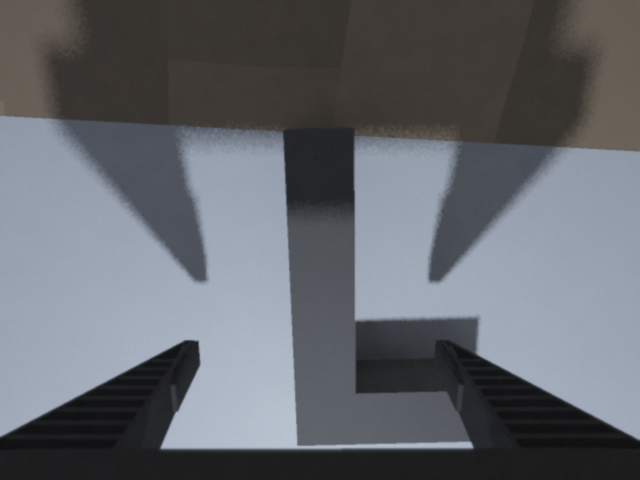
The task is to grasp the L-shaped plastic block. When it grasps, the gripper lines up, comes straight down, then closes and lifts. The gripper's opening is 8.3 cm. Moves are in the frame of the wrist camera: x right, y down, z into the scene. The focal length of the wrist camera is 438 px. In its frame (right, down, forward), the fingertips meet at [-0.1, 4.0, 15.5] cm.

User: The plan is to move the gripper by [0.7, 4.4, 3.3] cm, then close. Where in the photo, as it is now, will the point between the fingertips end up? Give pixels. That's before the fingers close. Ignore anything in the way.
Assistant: [333, 434]

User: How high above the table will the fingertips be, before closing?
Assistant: 0.6 cm

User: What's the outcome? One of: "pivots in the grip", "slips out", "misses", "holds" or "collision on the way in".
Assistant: misses

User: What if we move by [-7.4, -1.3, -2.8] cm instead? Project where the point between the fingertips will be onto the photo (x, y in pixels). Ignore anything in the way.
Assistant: [61, 330]
